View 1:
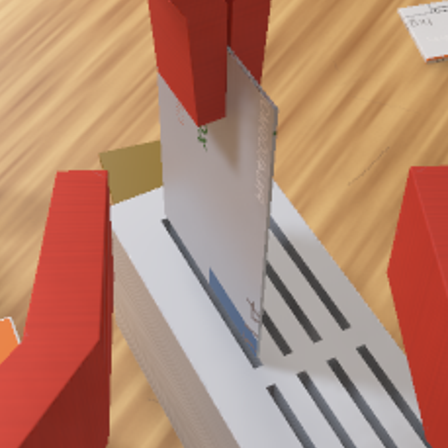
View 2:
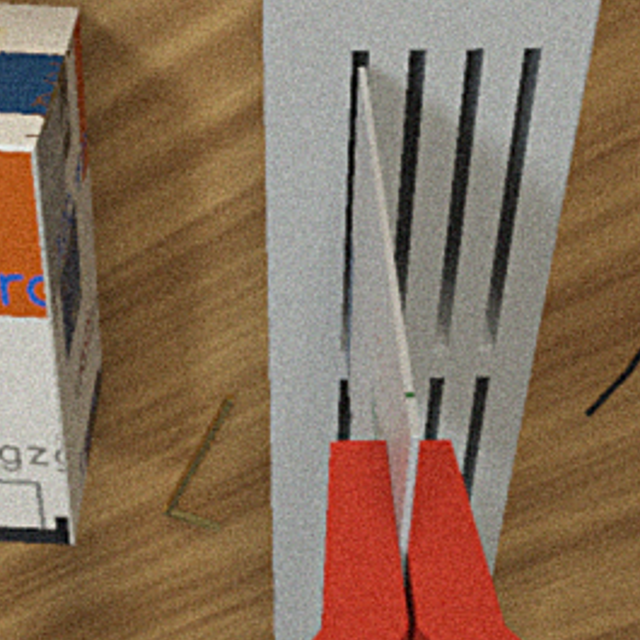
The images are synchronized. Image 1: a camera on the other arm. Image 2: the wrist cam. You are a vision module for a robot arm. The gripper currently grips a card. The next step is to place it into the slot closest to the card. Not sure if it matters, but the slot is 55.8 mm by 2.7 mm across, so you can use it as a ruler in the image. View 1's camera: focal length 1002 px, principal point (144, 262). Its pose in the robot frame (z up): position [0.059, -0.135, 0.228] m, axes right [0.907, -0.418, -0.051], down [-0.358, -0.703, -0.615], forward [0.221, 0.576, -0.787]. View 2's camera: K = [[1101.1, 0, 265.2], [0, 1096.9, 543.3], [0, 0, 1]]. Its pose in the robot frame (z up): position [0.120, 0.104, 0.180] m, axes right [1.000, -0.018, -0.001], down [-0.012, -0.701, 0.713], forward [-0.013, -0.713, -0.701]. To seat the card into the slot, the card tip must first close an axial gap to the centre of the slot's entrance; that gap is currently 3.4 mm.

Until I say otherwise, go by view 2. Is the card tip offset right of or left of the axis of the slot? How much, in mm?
0.0 mm
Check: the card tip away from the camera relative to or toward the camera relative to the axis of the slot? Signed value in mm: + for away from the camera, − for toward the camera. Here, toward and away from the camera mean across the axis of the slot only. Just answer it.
0.1
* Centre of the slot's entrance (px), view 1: (208, 288)
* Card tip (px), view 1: (209, 281)
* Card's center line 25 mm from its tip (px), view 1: (209, 221)
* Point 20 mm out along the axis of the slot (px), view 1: (208, 242)
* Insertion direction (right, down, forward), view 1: [0.05, 0.61, 0.79]
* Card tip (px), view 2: (354, 228)
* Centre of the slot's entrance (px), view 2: (353, 217)
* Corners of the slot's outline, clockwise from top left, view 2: (351, 50), (369, 50), (354, 352), (340, 352)
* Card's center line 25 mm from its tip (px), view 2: (363, 312)
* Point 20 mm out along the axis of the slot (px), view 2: (360, 281)
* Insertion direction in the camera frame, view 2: [0.00, -0.71, 0.70]
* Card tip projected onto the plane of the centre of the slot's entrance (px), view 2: (353, 218)
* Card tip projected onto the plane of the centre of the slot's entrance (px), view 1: (209, 288)
